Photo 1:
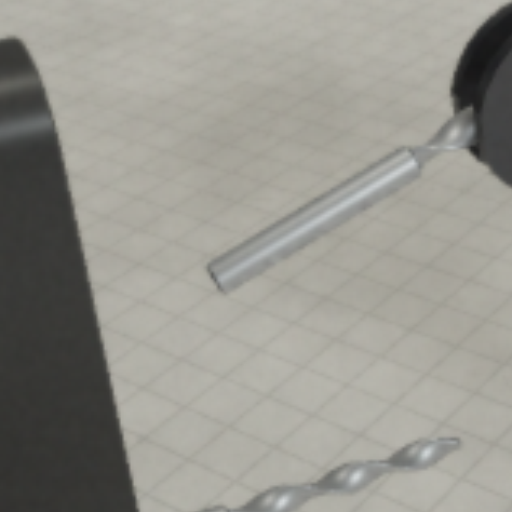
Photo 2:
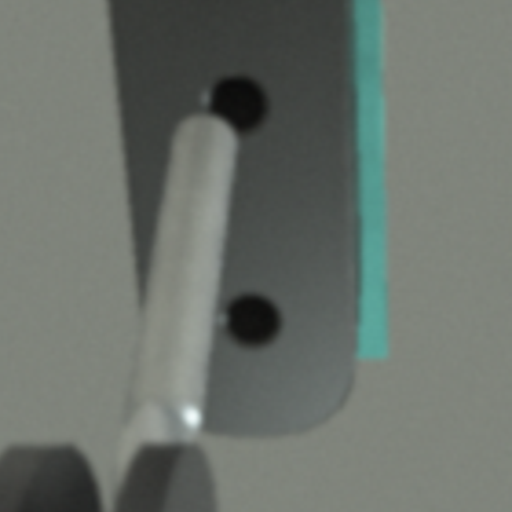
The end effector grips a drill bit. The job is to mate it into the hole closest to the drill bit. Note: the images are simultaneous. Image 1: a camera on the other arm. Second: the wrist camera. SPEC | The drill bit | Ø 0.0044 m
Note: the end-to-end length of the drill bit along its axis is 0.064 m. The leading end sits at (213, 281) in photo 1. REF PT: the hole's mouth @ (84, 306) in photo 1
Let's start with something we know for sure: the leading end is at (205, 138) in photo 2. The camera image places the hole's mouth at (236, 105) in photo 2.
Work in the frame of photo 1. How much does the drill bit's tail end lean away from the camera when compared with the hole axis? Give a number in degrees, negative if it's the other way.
-11

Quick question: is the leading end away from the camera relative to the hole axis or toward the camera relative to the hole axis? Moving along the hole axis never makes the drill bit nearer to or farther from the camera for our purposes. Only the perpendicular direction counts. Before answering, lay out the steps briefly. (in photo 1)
Photo 1: leading end at (213, 281), hole at (84, 306)
Photo 2: leading end at (205, 138), hole at (236, 105)
Let g be the gap along the axis, d the offset away from photo 1's camera, and s the offset downward in photo 1
s ≈ 0.9 mm
In photo 1 it looks 15.4 mm out along the axis: 0.99 g - 0.1 d = 15.4
In photo 2 it looks -1.1 mm across the axis (right is positive): -1.0 d + 0.09 s = -1.1
Solving: g = 15.7 mm, d = 1.2 mm
So: Away

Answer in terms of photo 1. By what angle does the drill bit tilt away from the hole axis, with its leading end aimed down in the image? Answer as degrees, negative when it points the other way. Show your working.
Leading end at (213, 281)
30 mm back along its center line: (422, 154)
If it were straight, that would be at (436, 222)
The difference has a component of 67.9 px up in the image
At about 8.01 px/mm, that's 67.9 / 8.01 = 8.5 mm
Its tail end leans asin(8.5 / 30) = 16° that way, so its leading end points down in the image
So: 16

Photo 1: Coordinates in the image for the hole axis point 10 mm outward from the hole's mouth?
(168, 285)

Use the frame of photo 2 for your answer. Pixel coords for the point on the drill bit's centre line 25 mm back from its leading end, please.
(167, 381)

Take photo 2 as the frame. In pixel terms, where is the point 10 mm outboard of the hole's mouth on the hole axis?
(222, 136)

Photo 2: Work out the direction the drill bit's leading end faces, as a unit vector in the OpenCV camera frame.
[-0.01, -0.72, 0.70]

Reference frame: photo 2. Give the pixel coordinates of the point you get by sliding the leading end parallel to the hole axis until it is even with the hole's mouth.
(229, 88)

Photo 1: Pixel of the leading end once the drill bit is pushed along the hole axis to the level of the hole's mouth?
(85, 314)

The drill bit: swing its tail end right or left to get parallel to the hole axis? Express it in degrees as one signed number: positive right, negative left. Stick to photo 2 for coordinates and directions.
0
